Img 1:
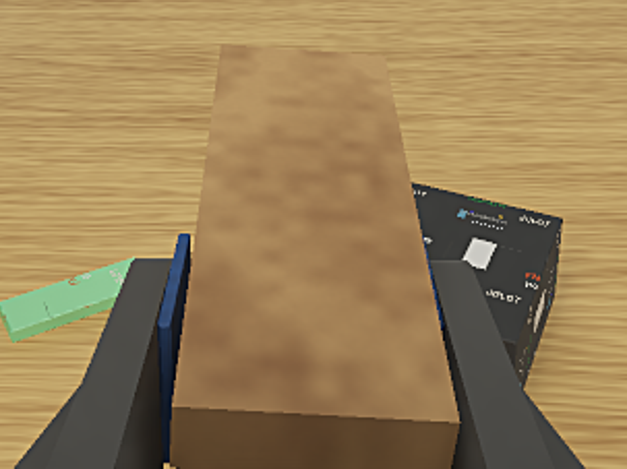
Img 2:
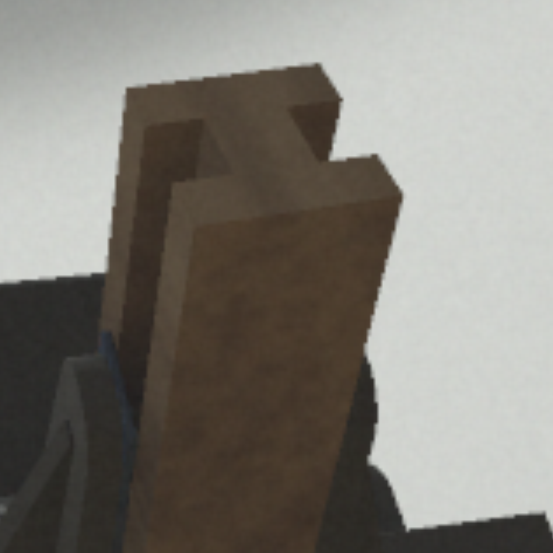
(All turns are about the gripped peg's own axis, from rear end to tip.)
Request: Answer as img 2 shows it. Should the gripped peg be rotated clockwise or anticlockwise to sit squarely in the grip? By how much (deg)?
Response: Clockwise, 5°

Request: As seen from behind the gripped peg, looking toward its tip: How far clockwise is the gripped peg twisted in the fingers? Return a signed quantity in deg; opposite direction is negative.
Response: 5

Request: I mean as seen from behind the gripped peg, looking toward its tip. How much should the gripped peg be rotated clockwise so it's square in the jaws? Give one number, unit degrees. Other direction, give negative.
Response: -5
